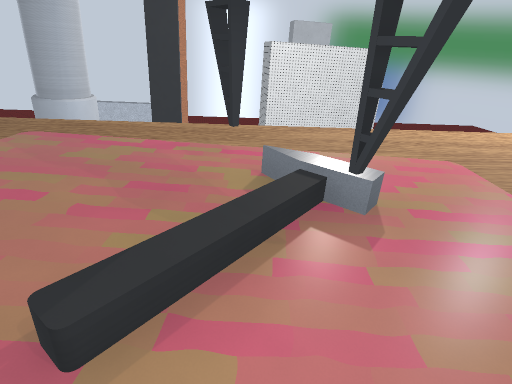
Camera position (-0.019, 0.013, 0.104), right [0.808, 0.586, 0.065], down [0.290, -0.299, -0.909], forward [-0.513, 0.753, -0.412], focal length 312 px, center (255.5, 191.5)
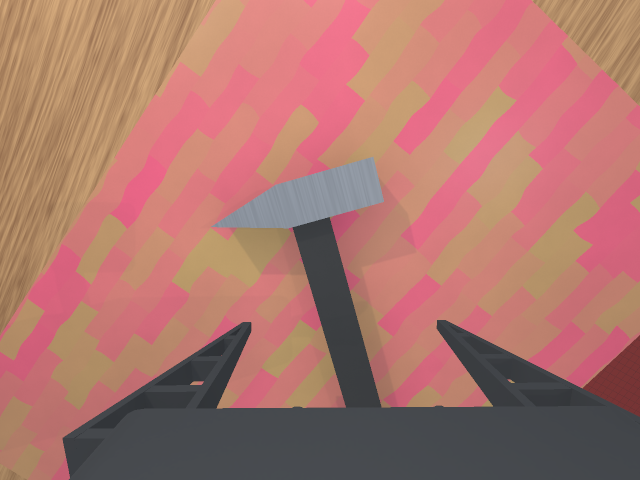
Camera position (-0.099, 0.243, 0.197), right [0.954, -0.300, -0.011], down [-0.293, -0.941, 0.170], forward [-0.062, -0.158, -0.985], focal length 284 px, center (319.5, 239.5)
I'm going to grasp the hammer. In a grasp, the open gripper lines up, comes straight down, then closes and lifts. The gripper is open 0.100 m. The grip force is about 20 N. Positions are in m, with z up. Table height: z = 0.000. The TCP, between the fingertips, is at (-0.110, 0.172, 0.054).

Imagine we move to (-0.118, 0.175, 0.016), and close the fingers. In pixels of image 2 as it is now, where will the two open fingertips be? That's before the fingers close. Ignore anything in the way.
(253, 298) and (401, 296)

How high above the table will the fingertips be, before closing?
0.016 m

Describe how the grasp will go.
It swings in the fingers, since they grip too far from its center of mass.
